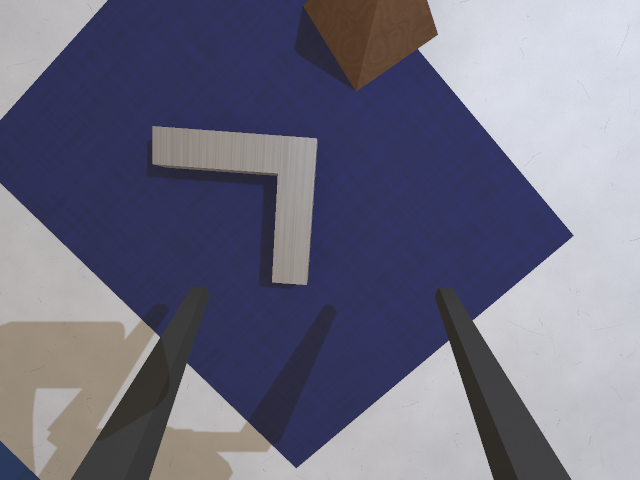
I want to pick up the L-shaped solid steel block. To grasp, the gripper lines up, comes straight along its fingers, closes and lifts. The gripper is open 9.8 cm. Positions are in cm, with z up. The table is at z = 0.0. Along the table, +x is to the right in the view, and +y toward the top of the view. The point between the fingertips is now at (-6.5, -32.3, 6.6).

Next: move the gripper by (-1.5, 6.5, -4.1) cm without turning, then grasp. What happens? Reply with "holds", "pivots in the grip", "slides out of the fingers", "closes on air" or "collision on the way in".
closes on air

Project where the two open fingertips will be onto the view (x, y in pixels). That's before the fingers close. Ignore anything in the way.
(203, 151) and (384, 151)

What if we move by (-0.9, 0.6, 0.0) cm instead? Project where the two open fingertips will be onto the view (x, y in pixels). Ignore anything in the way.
(186, 276) and (416, 278)

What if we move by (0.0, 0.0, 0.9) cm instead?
(199, 296) and (445, 297)

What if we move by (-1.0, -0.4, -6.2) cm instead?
(229, 267) and (382, 268)
